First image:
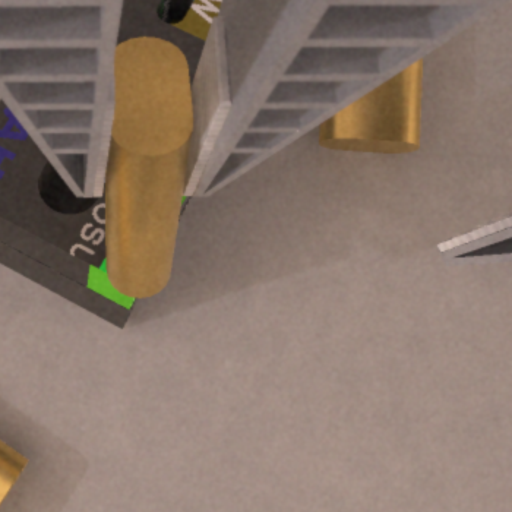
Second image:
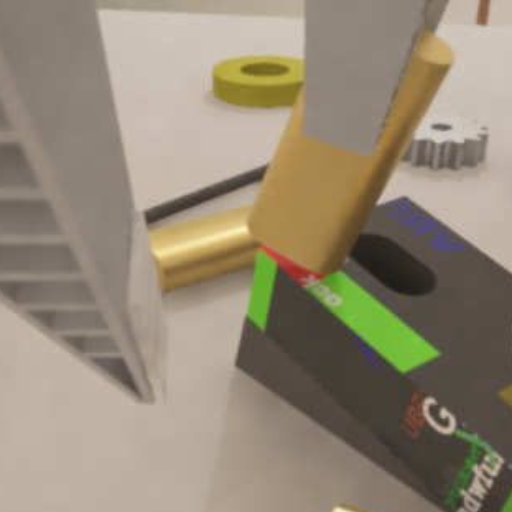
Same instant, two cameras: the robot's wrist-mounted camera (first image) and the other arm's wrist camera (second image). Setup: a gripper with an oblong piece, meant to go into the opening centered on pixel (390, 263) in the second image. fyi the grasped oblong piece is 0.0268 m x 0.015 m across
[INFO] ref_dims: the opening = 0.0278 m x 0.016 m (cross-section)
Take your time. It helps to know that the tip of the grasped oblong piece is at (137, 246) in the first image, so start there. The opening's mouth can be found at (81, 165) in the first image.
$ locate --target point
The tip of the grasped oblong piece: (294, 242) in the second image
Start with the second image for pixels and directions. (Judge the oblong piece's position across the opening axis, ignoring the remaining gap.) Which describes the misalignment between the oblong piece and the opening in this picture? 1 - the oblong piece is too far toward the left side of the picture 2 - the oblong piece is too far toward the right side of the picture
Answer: 1
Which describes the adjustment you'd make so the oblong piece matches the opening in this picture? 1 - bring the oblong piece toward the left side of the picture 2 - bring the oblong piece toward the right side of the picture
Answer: 2
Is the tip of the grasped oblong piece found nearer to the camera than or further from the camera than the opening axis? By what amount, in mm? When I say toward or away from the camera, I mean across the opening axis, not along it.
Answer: 8.5 mm nearer
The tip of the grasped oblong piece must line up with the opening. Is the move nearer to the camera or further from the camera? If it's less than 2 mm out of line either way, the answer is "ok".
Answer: Further
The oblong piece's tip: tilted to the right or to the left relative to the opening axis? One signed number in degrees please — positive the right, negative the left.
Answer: -11.8
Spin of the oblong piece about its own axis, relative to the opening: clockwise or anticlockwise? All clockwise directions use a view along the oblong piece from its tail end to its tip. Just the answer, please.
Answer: Anticlockwise
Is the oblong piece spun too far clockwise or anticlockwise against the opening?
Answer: anticlockwise
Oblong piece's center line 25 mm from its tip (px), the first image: (141, 190)
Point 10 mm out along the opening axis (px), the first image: (82, 149)
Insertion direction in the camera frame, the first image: [0.00, 0.34, 0.94]
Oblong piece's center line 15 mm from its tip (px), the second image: (317, 194)
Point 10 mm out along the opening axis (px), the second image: (400, 231)
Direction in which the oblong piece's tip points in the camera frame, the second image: [-0.33, 0.63, 0.70]
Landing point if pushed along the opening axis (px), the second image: (291, 259)
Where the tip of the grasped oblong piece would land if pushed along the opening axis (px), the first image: (135, 252)
